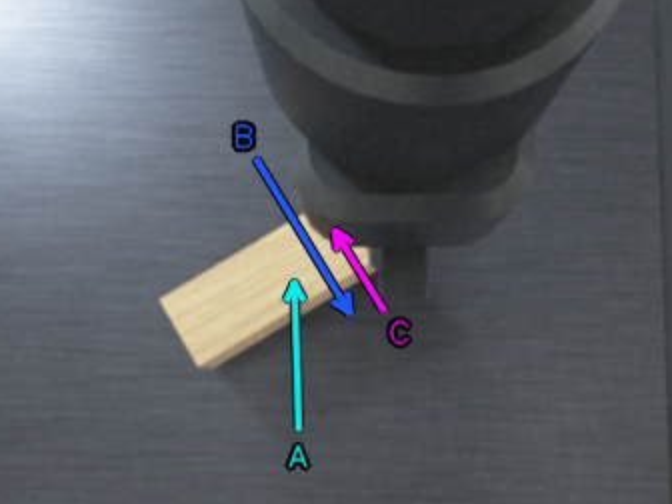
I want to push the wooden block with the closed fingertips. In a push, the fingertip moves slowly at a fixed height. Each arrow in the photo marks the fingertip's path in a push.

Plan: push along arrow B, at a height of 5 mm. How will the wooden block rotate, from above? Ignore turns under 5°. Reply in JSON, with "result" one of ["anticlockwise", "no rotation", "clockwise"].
{"result": "clockwise"}
